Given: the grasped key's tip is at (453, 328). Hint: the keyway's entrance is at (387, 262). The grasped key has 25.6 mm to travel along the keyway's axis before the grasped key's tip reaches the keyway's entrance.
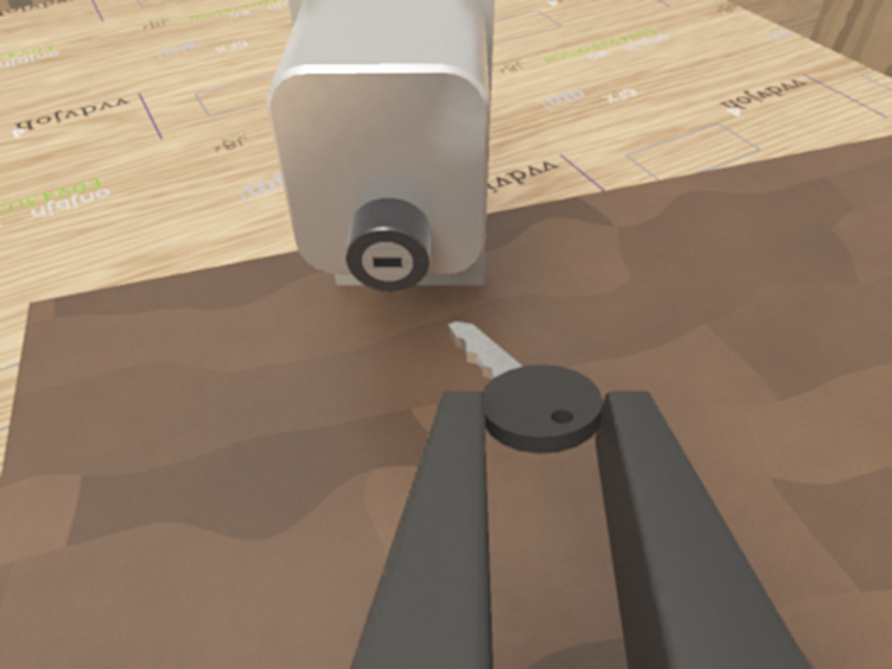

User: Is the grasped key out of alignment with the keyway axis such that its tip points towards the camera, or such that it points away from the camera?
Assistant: away
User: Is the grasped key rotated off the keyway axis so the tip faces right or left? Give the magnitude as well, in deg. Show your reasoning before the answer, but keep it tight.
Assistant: Tip at (453, 328)
30 mm back along its center line: (527, 394)
If it were straight, that would be at (452, 439)
The difference has a component of 70.2 px right
At about 5.16 px/mm, that's 70.2 / 5.16 = 13.6 mm
Its tail end leans asin(13.6 / 30) = 27° that way, so its tip points left
Answer: 27° left
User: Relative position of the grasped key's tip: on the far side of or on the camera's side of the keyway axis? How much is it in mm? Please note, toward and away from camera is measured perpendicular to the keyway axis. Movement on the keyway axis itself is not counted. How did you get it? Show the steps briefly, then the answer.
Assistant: Tip at (453, 328), keyway at (387, 262)
Gap along the axis ≈ 25.6 mm
Pushed straight in, it lands at (453, 254)
Its miss has a component of 11.4 px towards the camera
Scale that way ≈ 3.04 px/mm
Offset = 11.4 / 3.04 = 3.8 mm
Answer: 3.8 mm to the camera's side
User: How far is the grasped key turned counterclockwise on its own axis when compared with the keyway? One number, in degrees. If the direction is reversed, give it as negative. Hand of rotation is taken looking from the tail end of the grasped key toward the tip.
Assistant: 0
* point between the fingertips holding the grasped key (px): (541, 415)
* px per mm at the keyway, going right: 4.0
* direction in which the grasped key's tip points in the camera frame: [-0.46, -0.42, 0.78]
